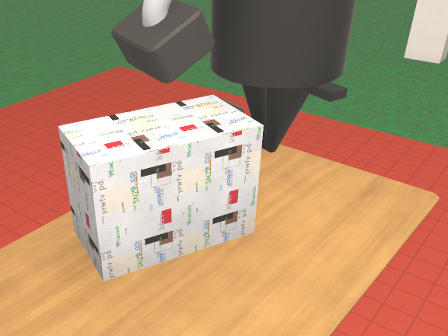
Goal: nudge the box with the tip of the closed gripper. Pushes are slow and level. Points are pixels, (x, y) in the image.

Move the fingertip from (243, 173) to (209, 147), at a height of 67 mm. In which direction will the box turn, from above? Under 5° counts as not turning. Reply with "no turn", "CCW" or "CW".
CCW
